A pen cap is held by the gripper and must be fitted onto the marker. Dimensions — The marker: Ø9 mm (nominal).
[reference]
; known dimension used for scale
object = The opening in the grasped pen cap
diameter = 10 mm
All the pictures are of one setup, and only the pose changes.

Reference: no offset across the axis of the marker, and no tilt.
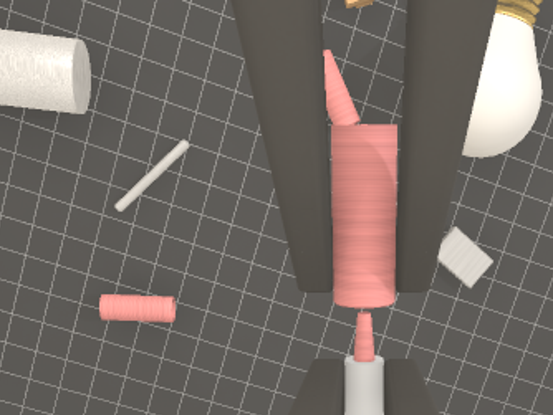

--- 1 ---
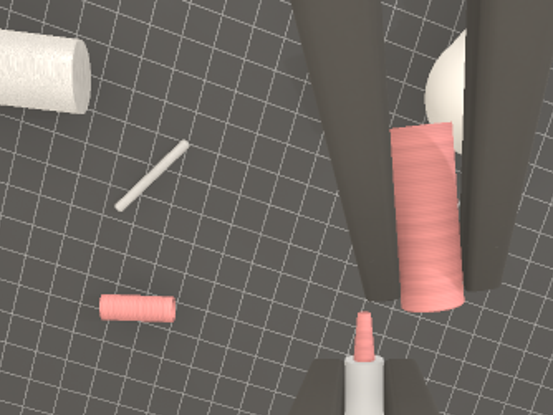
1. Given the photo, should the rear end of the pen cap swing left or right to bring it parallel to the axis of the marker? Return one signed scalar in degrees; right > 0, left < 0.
6
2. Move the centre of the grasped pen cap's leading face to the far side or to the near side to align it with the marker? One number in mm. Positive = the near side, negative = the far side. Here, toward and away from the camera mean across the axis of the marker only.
-2.7
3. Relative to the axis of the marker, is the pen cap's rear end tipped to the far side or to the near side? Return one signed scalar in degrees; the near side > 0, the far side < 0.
1
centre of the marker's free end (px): (364, 313)
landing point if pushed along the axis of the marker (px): (432, 316)

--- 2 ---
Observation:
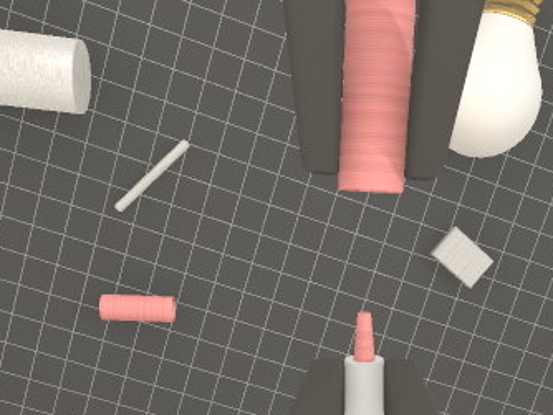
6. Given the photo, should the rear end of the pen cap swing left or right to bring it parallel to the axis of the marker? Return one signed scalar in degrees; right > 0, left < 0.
-3
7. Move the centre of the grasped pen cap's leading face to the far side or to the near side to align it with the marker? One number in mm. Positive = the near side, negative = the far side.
-0.8
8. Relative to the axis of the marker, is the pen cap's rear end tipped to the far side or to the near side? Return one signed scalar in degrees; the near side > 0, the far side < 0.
-4
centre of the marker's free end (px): (364, 313)
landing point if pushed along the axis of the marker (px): (370, 313)

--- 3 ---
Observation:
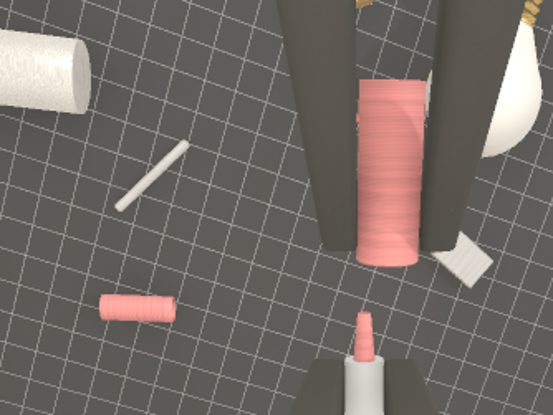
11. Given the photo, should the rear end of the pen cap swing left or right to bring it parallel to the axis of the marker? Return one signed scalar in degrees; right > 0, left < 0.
-1
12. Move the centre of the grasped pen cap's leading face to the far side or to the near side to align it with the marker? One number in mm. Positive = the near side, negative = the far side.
2.8
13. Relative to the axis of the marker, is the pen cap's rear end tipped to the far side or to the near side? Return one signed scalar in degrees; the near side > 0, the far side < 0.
3
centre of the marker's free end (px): (364, 313)
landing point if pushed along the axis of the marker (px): (386, 310)

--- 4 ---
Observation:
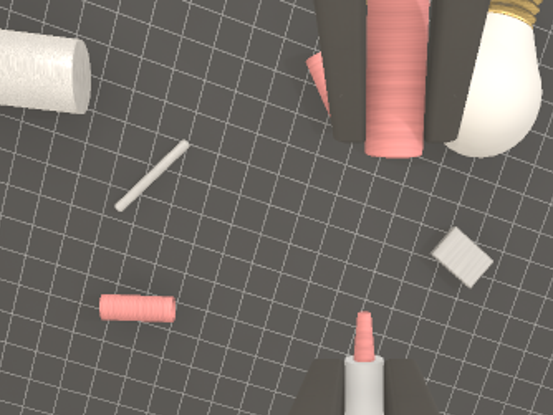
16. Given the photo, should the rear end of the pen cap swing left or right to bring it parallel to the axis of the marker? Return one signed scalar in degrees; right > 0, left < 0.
-1
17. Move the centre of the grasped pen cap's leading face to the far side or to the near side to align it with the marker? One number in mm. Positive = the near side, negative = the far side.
21.0
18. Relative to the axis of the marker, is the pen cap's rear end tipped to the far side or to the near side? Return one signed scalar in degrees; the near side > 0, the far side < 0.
6
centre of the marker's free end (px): (364, 313)
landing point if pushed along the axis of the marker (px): (392, 293)

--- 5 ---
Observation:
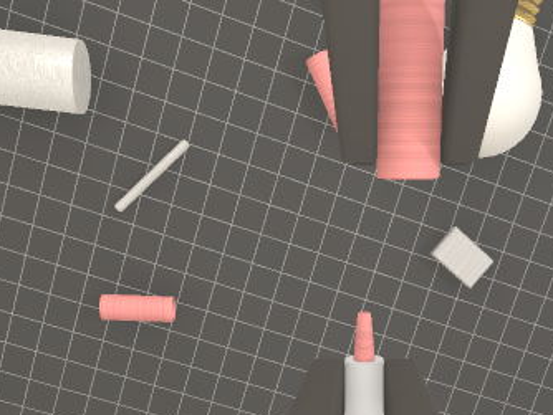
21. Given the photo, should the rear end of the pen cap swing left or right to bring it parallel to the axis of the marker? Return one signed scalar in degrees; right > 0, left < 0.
0
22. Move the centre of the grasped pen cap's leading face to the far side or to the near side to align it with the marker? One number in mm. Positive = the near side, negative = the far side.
4.5
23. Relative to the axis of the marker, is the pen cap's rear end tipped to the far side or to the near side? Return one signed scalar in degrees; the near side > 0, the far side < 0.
0
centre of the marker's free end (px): (364, 313)
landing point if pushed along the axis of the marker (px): (405, 308)

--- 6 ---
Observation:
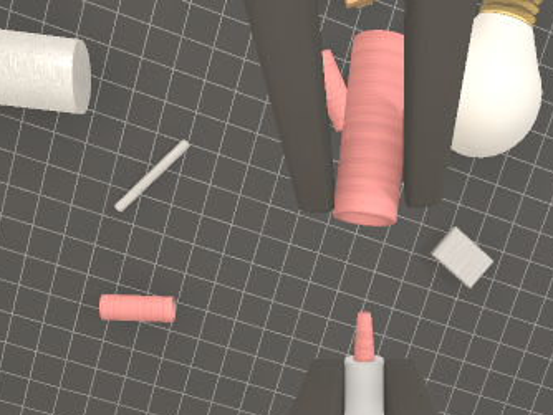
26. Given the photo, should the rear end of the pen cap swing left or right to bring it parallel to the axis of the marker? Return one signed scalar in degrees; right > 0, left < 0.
-7
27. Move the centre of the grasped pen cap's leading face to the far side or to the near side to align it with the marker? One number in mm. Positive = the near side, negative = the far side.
-0.4
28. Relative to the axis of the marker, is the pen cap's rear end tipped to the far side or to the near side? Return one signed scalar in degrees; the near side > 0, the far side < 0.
-16
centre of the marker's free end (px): (364, 313)
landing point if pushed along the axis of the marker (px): (364, 313)

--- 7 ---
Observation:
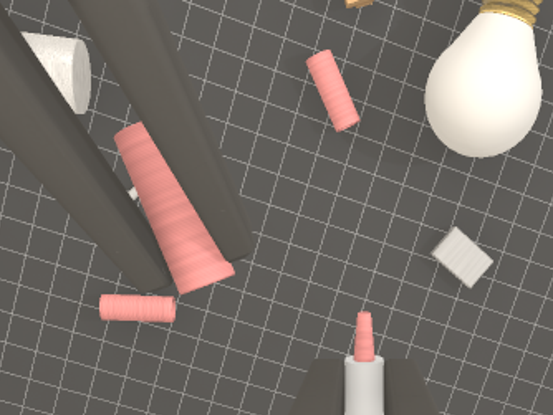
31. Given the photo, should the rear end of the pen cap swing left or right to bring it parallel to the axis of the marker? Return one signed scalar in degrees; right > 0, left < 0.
20
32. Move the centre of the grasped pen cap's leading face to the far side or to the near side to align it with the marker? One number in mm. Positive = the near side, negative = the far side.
12.4
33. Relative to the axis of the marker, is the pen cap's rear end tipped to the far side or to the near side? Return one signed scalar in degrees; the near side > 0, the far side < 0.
-8
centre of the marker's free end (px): (364, 313)
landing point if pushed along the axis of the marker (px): (209, 304)
